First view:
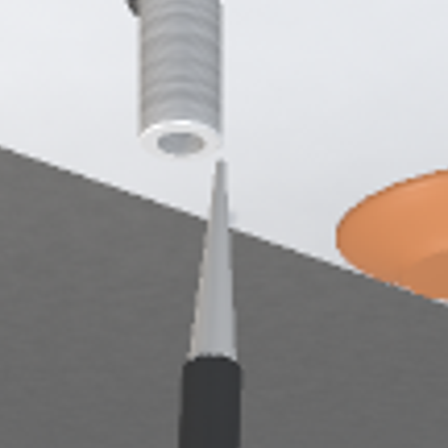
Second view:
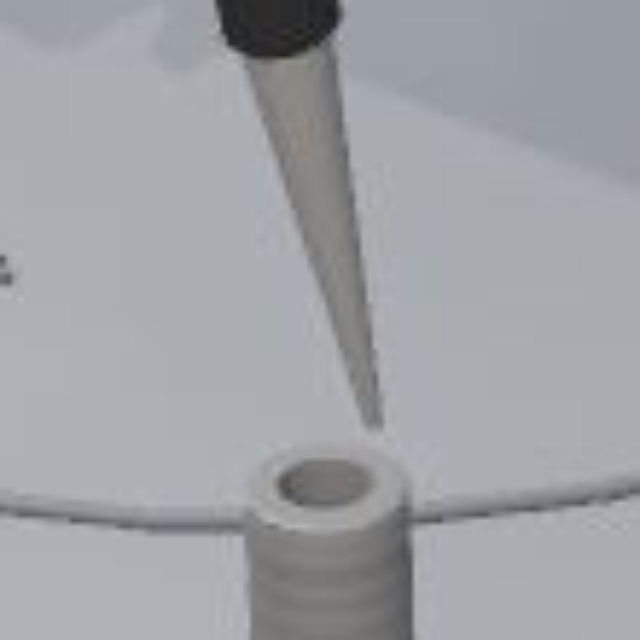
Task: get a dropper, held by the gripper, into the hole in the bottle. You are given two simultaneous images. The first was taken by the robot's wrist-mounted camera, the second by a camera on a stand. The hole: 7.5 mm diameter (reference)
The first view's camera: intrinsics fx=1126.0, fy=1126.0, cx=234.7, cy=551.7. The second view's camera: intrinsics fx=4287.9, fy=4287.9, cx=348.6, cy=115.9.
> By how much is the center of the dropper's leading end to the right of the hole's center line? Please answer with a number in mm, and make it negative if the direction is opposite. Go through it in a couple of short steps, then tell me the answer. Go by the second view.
Tip at [374, 425], hole at [326, 483]
Gap along the axis ≈ 1.8 mm
Pushed straight in, it lands at [375, 445]
Its miss has a component of 50.6 px to the right
Scale that way ≈ 12.97 px/mm
Offset = 50.6 / 12.97 = 3.9 mm
Answer: 3.9

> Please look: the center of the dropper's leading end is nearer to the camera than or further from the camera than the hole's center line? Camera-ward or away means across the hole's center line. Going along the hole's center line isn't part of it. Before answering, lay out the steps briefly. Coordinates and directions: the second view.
The second view: tip at [374, 425], hole at [326, 483]
The first view: tip at [220, 162], hole at [180, 143]
Let g be the gap along the axis, d the offset away from the second view's camera, and s the offset to the right in the second view
s ≈ 3.9 mm
In the second view it looks 4.3 mm out along the axis: 0.85 g + 0.52 d = 4.3
In the first view it looks 6.2 mm across the axis (right is positive): 0.97 d + 0.26 s = 6.2
Solving: g = 1.8 mm, d = 5.3 mm
Answer: Further

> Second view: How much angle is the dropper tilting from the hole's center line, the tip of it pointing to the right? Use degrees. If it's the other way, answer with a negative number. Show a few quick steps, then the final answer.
Tip at [374, 425]
30 mm back along its center line: [296, 86]
If it were straight, that would be at [362, 77]
The difference has a component of 65.8 px to the left
At about 13.45 px/mm, that's 65.8 / 13.45 = 4.9 mm
Its rear end leans asin(4.9 / 30) = 9° that way, so its tip points to the right
Answer: 9

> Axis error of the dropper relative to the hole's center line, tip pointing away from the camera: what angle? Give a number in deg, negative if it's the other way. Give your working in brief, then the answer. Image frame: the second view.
If it were straight, the dropper would be seen about 59° from end-on
It's seen about 59° from end-on
Its rear end leans 59 - 59 = 0°
Answer: 0

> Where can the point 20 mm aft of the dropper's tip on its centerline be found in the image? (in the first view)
[216, 277]

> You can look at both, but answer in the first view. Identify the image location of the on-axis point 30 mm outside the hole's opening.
[182, 333]

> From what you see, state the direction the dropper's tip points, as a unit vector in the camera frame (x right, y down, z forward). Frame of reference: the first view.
[0.03, -0.96, 0.27]

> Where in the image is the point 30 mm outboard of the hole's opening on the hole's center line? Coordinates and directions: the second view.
[311, 133]

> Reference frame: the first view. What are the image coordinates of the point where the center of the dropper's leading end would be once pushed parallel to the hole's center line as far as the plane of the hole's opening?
[220, 151]

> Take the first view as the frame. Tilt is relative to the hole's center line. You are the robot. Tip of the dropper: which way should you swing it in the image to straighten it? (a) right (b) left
b

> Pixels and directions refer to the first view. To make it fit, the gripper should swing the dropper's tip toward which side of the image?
Left
